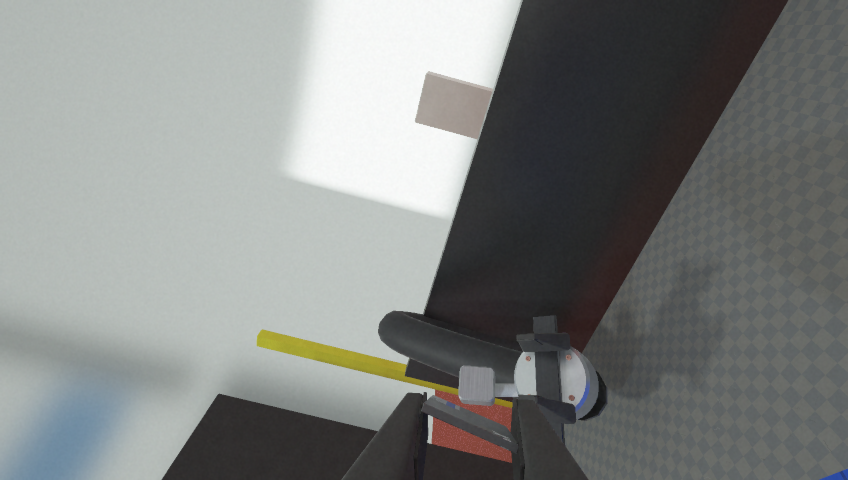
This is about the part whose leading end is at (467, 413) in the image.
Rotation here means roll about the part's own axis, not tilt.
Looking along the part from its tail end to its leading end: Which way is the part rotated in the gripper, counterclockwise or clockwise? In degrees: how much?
Clockwise, 19 degrees

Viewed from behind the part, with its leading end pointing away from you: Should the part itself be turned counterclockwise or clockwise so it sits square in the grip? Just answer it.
Counterclockwise

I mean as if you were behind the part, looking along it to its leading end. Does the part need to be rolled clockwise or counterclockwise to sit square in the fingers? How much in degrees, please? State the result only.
Counterclockwise, 19 degrees

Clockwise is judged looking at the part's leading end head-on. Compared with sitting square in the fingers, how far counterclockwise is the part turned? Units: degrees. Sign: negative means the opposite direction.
19
